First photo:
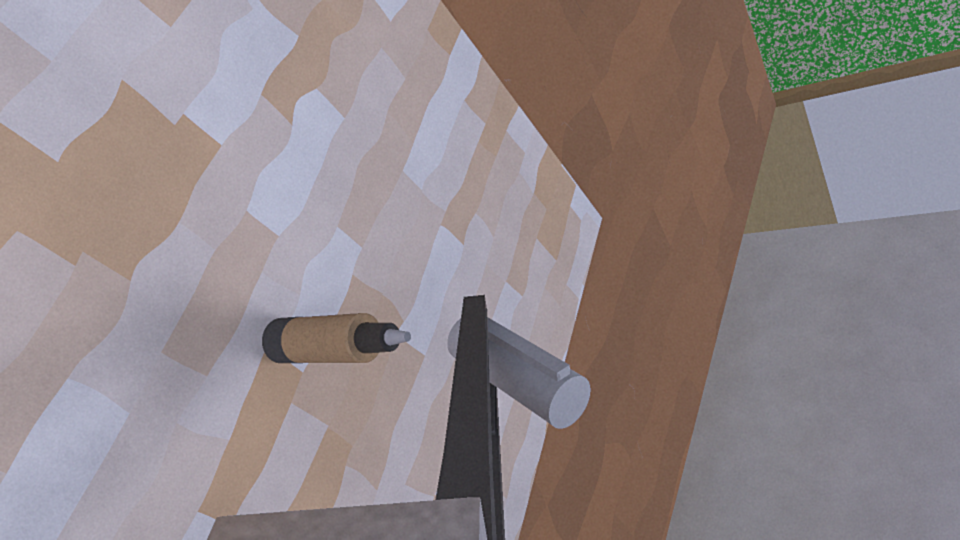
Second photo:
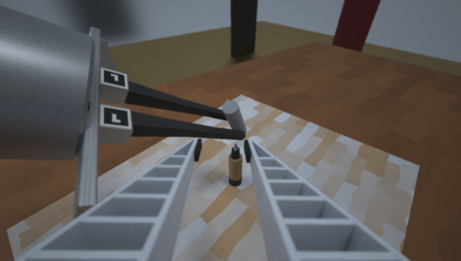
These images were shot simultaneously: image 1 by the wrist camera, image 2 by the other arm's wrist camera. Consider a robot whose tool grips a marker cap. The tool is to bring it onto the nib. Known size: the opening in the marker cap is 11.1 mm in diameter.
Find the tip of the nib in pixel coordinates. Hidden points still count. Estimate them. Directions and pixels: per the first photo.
[407, 336]
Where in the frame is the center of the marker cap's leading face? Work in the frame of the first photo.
[466, 336]
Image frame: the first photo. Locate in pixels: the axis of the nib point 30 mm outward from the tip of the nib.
[490, 334]
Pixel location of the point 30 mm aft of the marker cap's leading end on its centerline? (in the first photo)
[541, 384]
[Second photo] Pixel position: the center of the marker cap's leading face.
[239, 130]
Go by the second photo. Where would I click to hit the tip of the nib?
[235, 144]
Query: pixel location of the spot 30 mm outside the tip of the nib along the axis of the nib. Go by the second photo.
[235, 120]
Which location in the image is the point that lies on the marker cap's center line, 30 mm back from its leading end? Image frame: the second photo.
[232, 113]
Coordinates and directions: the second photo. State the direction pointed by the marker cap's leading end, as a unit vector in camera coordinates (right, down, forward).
[0.24, 0.49, 0.84]
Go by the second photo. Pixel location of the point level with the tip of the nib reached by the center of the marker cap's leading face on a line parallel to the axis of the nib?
[239, 144]
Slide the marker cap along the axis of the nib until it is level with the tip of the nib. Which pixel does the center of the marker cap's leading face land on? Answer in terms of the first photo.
[417, 337]
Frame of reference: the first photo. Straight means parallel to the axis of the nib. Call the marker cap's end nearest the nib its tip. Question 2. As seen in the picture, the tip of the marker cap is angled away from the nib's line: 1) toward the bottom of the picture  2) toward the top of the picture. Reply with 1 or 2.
2
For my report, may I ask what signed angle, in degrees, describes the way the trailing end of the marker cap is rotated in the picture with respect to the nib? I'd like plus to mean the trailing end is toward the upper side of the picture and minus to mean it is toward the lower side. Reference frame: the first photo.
-24°
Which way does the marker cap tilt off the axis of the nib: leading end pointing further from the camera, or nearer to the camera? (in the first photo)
Further
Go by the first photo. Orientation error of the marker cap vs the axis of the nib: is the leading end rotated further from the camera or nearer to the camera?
Further
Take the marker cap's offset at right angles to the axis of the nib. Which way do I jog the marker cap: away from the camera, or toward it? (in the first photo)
toward
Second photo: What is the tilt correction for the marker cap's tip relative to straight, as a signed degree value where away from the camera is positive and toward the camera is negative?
-22°
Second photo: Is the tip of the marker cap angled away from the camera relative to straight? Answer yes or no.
yes
